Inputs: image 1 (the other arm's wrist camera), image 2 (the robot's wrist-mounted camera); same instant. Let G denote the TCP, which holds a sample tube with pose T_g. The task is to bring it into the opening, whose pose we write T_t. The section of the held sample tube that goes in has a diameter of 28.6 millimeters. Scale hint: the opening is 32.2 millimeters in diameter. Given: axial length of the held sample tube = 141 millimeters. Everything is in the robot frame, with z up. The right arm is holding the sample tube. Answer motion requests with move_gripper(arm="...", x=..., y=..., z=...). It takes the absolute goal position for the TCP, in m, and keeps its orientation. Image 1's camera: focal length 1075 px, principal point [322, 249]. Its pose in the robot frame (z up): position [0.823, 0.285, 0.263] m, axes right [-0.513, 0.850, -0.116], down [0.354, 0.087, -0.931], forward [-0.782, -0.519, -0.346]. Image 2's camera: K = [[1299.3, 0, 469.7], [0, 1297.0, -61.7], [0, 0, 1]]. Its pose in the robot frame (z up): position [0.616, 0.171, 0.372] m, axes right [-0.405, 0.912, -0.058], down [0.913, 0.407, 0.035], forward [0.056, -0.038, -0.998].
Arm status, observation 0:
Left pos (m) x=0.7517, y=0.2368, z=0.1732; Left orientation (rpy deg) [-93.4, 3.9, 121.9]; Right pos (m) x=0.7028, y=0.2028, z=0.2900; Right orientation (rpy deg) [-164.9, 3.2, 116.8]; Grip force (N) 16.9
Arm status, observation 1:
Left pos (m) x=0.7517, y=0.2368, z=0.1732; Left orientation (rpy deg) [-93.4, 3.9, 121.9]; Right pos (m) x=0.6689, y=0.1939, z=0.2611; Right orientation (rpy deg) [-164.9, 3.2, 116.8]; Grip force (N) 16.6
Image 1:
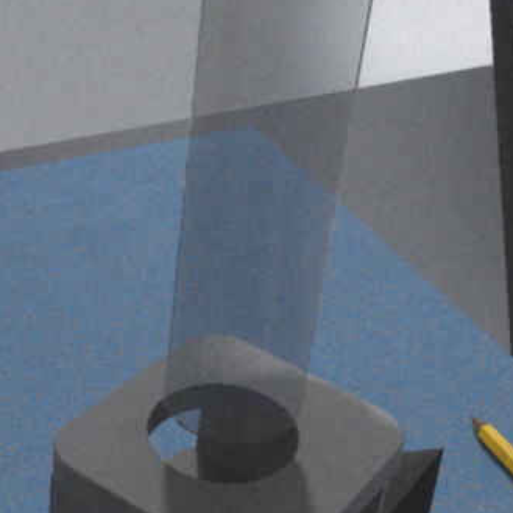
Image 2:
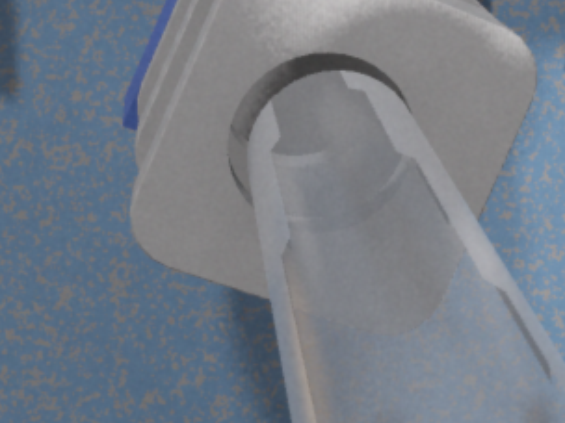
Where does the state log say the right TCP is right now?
x=0.6689, y=0.1939, z=0.2611
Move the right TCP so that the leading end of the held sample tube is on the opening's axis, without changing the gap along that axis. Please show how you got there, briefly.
Now at x=0.6689, y=0.1939, z=0.2611
Move by x=0.0011, y=-0.0005, z=0.0002
x: 0.6689 + 0.0011 = 0.6700
y: 0.1939 - 0.0005 = 0.1934
z: 0.2611 + 0.0002 = 0.2613
Answer: move_gripper(arm="right", x=0.6700, y=0.1934, z=0.2613)
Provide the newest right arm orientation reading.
[-164.9, 3.2, 116.8]
